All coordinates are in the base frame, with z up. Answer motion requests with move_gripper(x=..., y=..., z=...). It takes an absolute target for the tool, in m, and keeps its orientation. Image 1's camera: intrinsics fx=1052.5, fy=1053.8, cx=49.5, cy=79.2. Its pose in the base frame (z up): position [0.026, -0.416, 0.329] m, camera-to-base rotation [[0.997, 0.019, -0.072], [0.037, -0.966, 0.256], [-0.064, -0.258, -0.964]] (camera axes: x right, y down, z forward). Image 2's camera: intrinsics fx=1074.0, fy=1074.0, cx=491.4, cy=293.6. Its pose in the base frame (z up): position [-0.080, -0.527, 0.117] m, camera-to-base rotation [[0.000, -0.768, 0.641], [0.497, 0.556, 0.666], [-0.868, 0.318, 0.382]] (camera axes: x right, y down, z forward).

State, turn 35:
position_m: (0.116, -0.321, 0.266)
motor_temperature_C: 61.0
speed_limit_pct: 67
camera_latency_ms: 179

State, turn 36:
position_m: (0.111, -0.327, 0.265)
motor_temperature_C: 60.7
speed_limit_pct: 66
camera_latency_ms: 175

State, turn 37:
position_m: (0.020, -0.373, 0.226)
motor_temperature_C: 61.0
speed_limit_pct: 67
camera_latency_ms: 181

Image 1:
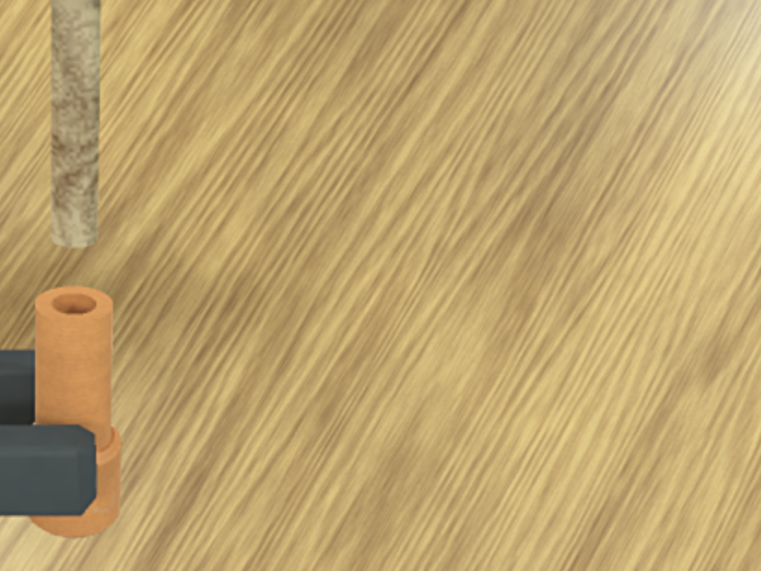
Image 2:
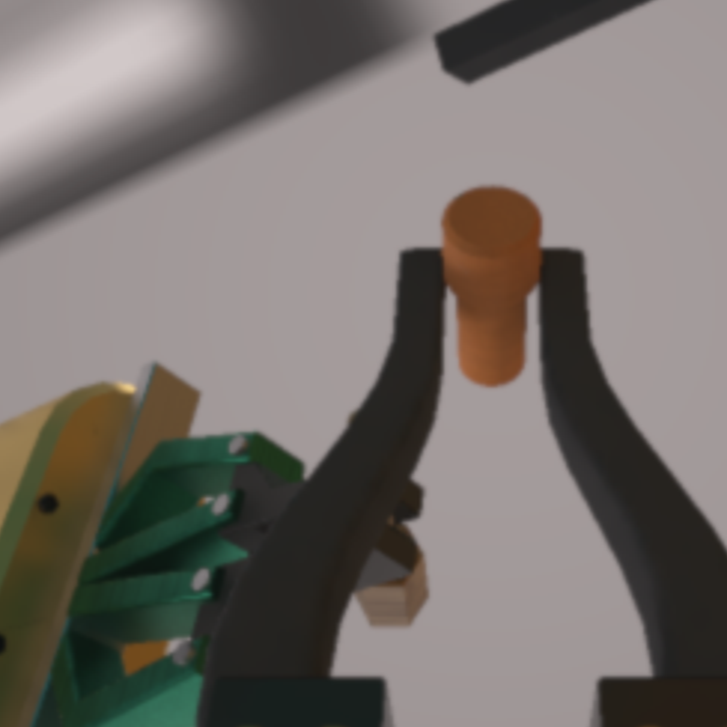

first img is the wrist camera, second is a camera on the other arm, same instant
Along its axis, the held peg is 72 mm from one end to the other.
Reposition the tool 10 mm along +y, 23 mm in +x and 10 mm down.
move_gripper(x=0.043, y=-0.363, z=0.216)
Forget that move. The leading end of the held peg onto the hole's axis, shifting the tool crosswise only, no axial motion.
move_gripper(x=0.019, y=-0.362, z=0.207)
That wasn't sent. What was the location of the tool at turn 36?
(0.111, -0.327, 0.265)
